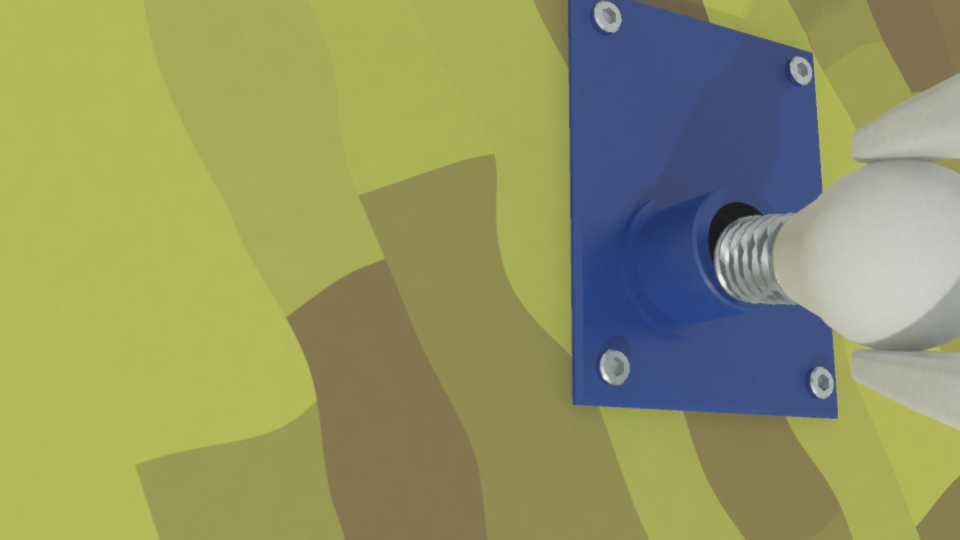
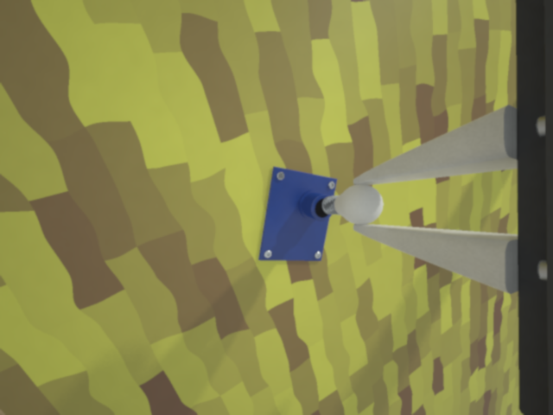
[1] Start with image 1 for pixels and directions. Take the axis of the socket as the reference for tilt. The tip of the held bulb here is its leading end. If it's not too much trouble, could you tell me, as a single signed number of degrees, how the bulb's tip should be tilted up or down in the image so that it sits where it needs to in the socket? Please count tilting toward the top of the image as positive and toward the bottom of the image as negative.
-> -9.1°
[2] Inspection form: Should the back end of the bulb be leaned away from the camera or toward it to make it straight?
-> The back end should be leaned 6.0° away from the camera.
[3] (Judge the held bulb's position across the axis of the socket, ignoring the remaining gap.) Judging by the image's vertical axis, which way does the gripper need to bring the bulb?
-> Up
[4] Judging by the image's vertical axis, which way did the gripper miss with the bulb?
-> Down
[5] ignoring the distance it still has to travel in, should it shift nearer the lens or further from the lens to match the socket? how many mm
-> further from the lens, 3 mm
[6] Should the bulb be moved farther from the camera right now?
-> Yes
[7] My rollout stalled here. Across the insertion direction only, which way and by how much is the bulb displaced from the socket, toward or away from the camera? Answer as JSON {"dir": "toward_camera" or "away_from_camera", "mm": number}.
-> {"dir": "toward_camera", "mm": 3}
